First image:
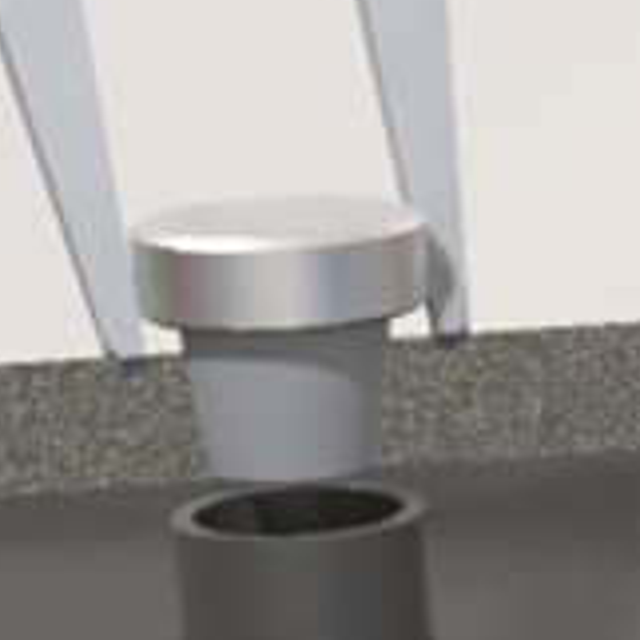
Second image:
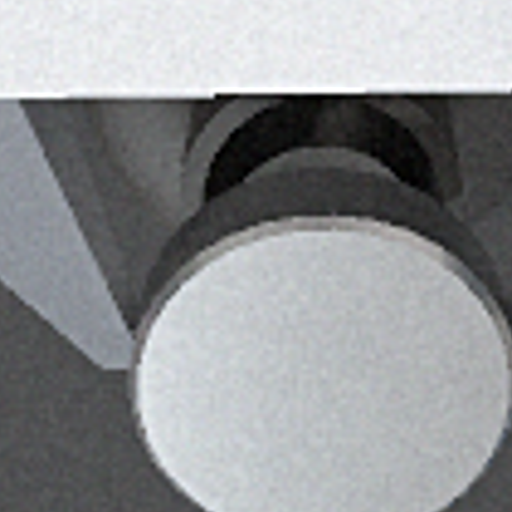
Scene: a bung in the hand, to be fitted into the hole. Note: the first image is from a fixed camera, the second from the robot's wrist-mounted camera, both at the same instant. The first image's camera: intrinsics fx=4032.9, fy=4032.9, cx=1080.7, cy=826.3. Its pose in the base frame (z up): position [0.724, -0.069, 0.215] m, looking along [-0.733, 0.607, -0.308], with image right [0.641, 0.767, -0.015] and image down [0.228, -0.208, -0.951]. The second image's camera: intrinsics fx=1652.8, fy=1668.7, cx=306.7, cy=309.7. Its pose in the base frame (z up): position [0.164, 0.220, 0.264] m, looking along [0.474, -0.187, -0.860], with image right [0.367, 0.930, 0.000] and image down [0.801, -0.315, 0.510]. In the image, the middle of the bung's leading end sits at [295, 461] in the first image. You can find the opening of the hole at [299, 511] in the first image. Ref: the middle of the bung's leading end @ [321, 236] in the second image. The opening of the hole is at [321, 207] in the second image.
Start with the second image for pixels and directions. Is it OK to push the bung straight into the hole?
Yes. It's lined up and straight, so guide it straight in.
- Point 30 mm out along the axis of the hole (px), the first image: [282, 290]
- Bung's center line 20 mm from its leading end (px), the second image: [323, 327]
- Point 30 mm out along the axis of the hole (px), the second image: [323, 341]
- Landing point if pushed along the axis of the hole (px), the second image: [321, 209]
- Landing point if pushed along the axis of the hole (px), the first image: [299, 511]

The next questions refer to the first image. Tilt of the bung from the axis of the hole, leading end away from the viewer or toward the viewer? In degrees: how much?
0°

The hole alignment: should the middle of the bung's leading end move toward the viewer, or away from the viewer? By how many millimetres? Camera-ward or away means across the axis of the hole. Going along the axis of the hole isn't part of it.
0.3 mm away
